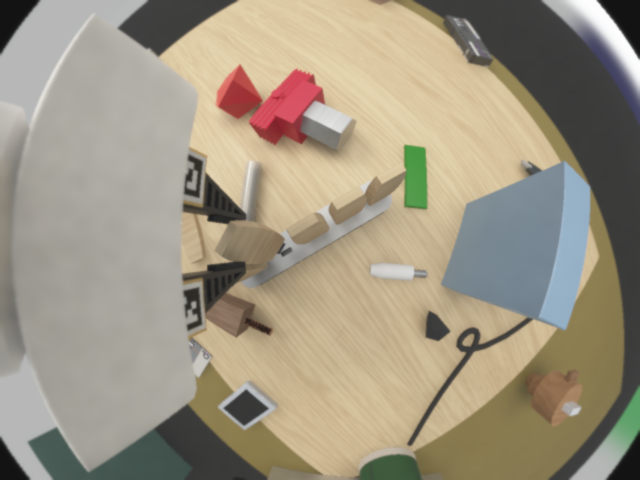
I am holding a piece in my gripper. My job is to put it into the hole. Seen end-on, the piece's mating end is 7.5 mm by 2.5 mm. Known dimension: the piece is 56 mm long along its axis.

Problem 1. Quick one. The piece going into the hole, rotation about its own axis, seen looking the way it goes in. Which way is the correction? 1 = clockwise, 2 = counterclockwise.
1
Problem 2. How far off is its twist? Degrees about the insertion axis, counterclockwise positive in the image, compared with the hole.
+27
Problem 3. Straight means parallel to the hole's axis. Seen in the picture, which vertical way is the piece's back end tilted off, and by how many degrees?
Up, 2°
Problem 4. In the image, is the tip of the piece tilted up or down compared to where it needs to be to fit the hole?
down
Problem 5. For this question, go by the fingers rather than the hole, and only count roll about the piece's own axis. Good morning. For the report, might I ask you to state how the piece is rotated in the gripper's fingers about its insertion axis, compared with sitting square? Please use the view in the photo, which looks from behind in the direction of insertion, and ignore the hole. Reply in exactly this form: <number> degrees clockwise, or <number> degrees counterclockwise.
32 degrees clockwise
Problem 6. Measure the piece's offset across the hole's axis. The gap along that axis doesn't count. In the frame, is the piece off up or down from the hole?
up
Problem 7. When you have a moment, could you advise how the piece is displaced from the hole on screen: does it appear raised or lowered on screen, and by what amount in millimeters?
Raised, 2.3 mm
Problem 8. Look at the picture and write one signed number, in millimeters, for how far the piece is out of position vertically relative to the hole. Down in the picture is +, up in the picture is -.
-2.3 mm
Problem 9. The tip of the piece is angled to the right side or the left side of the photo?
It is angled to the right side.
